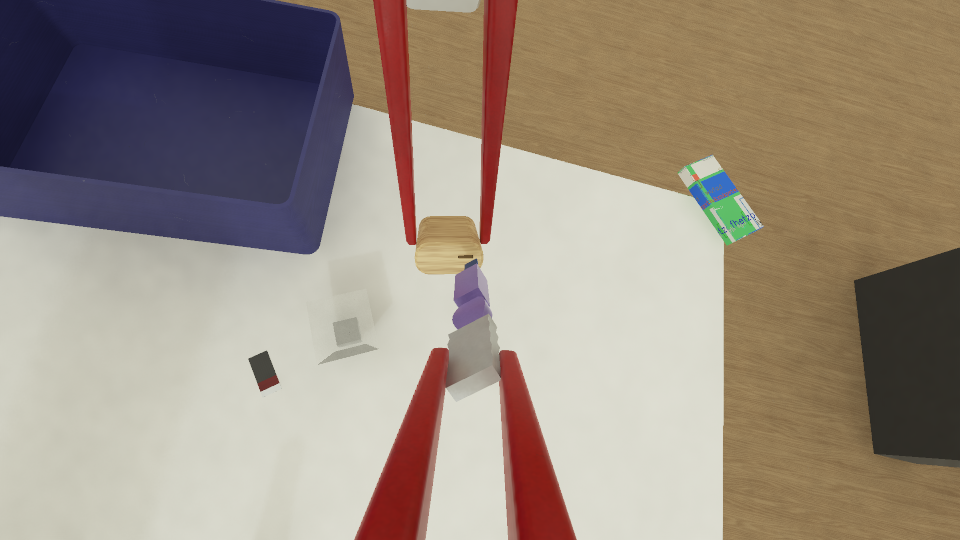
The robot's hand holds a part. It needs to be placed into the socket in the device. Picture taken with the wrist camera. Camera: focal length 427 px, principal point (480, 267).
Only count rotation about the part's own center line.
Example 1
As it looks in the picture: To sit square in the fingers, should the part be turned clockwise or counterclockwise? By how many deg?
Clockwise, 32°
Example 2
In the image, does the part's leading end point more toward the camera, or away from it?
Away
